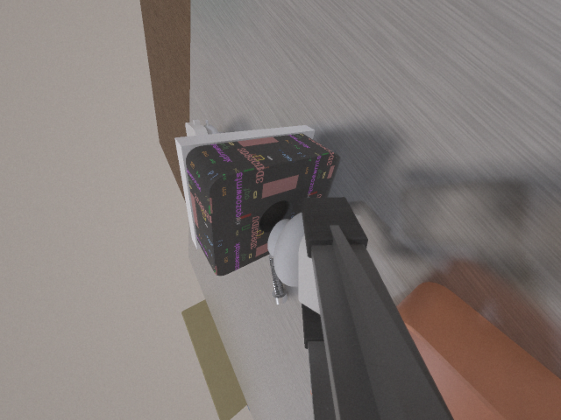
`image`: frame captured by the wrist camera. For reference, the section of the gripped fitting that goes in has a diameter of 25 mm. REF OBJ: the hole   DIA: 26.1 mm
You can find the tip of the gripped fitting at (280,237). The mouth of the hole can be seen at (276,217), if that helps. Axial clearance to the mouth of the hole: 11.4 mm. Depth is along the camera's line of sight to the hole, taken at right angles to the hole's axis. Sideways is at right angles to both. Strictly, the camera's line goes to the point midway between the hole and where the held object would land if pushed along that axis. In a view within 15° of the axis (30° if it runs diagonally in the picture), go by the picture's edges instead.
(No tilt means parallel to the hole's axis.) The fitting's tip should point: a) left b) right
b
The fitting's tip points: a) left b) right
a
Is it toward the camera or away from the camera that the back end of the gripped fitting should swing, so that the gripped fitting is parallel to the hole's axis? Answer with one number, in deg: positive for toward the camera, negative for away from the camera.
-4
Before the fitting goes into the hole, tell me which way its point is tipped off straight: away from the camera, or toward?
Away
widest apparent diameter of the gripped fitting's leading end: 38 px
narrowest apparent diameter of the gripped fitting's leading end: 20 px
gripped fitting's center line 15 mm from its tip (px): (300,246)
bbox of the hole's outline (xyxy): [259, 200, 292, 232]
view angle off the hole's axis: 56°
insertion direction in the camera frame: [-0.59, -0.57, 0.56]
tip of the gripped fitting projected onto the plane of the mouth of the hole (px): (270,225)
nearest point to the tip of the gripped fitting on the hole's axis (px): (287,228)
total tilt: 21°
